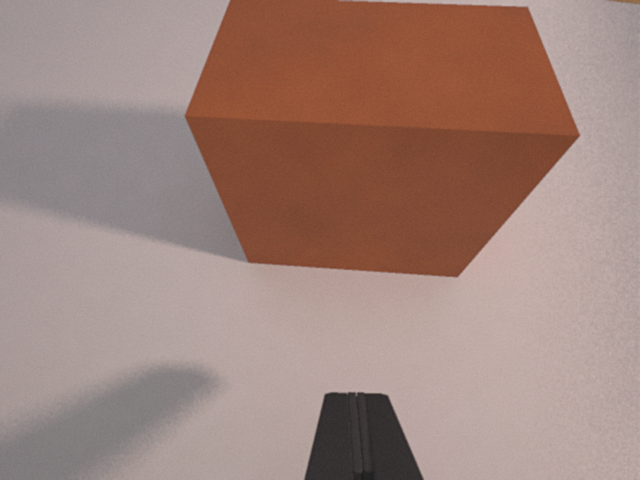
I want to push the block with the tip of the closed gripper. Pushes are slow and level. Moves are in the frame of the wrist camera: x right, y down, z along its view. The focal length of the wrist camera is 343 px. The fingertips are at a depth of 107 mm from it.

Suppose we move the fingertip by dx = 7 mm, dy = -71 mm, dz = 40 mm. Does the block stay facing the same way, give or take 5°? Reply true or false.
true

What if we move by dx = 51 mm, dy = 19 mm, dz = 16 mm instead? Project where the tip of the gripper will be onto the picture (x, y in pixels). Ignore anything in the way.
(493, 432)

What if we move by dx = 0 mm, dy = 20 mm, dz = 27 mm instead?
(348, 418)
